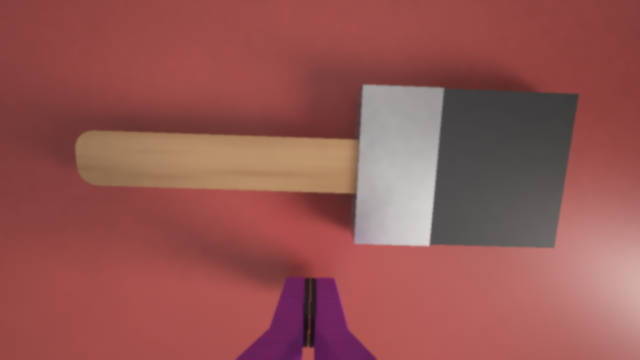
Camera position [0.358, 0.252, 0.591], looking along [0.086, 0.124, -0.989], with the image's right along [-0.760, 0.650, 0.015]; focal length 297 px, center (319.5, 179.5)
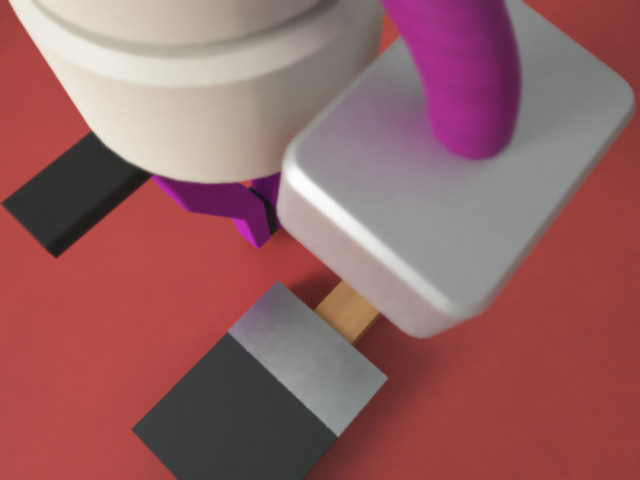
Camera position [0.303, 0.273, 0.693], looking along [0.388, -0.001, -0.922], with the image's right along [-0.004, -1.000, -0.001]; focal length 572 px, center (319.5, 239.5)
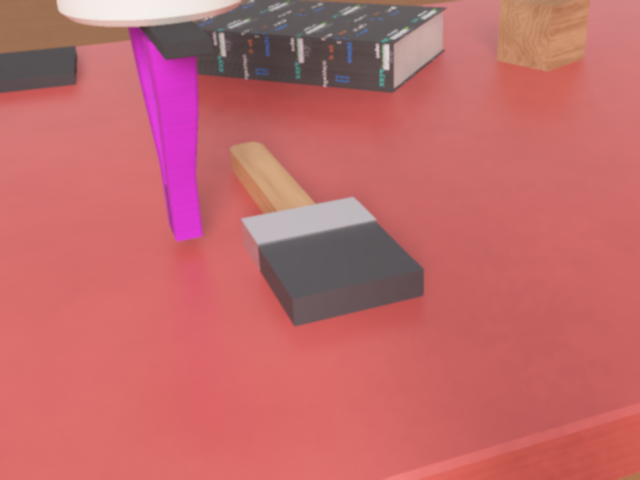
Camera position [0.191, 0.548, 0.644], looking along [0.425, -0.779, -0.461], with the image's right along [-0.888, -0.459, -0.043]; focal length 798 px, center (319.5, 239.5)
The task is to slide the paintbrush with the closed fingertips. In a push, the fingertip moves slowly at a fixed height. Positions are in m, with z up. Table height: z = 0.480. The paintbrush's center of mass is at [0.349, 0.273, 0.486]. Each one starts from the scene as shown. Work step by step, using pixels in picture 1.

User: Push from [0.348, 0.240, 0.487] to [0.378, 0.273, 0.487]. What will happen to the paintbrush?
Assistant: Center of mass: [373, 165]
Path: [315, 90] to [311, 218]
Looking along the push, its line passes 0.022 m right of the center of mass.
Pushing on the right turns it counterclockwise.
Answer: It slides, and turns counterclockwise by about 25° (seen from above).

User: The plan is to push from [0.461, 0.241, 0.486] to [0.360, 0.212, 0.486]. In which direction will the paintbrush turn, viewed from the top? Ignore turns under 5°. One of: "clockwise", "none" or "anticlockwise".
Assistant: Center of mass: [373, 165]
Path: [86, 293] to [232, 46]
Looking along the push, its line passes 0.062 m left of the center of mass.
Pushing on the left turns it clockwise.
Answer: clockwise

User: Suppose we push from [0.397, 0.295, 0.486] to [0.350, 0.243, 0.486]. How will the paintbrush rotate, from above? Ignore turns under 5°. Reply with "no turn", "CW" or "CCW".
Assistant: Center of mass: [373, 165]
Path: [310, 291] to [316, 100]
Looking along the push, its line passes 0.021 m left of the center of mass.
Pushing on the left turns it clockwise.
Answer: CW

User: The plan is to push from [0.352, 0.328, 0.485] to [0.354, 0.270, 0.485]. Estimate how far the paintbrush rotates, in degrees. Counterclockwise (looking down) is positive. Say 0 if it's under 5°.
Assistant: Center of mass: [373, 165]
Path: [457, 279] to [356, 168]
Looking along the push, its line passes 0.005 m left of the center of mass.
The fingertip meets that side 45° from head-on, so it slides along it, and the force ends up near the center of mass.
Answer: 0

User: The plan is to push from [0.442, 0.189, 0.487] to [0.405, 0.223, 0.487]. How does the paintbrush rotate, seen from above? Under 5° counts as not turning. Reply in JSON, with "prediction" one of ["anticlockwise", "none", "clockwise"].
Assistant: Center of mass: [373, 165]
Path: [8, 155] to [158, 160]
Looking along the push, its line passes 0.001 m right of the center of mass.
That leaves almost no lever to turn it.
Answer: {"prediction": "none"}
